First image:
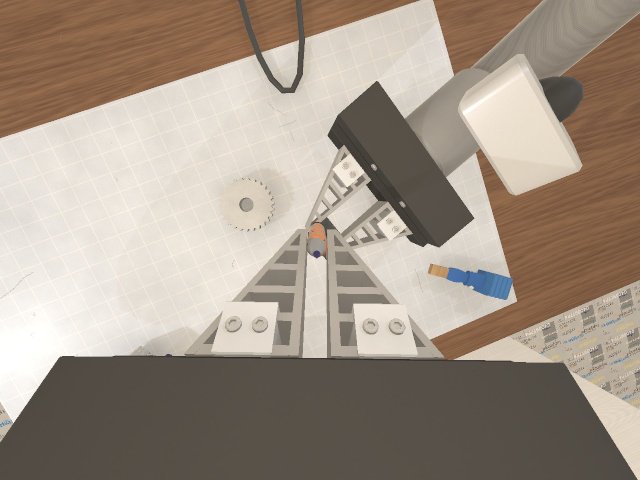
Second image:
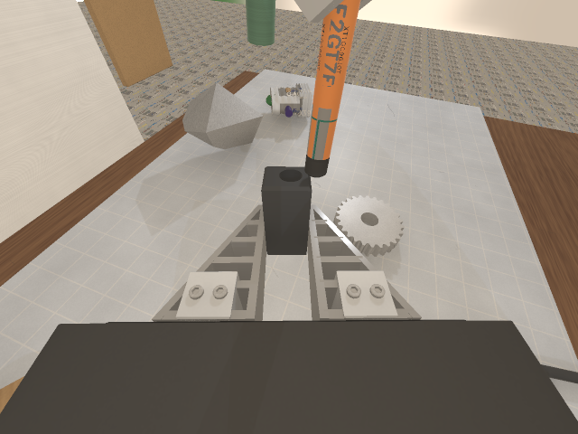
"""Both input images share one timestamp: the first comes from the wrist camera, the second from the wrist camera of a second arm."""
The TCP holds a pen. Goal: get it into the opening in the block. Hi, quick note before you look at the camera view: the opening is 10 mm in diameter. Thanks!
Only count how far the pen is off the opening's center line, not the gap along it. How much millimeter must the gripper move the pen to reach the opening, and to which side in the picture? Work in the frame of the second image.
10 mm to the left
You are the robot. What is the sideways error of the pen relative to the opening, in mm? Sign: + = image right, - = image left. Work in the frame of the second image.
+10 mm
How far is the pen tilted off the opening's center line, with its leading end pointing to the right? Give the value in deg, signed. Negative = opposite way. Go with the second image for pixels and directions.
-3
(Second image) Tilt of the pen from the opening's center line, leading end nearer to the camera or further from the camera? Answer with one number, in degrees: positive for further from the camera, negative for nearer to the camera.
1
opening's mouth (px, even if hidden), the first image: (325,240)
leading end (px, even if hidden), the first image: (317,228)
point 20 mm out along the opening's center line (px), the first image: (326,247)
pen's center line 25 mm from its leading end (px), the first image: (317,233)
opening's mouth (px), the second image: (290,175)
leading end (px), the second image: (315,172)
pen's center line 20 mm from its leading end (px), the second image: (322,124)
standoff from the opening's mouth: 2 mm
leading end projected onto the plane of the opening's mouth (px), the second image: (314,177)
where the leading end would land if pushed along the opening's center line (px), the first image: (317,227)
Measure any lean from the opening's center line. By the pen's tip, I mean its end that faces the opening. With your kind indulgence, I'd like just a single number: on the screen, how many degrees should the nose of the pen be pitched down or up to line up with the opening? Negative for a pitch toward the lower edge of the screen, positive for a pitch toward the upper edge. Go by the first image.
+3°
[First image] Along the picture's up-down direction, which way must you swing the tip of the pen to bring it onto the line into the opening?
Upward
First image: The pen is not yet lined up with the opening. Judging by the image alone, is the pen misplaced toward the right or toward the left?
Toward the left
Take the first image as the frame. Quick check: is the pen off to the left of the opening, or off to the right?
It's off to the left.
